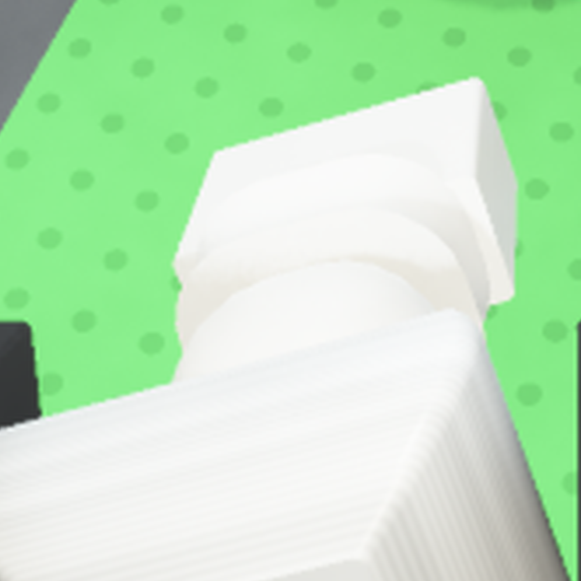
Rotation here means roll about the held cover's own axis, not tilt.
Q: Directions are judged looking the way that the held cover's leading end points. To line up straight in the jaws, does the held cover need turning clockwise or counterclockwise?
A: Clockwise
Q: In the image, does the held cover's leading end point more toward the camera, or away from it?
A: Away
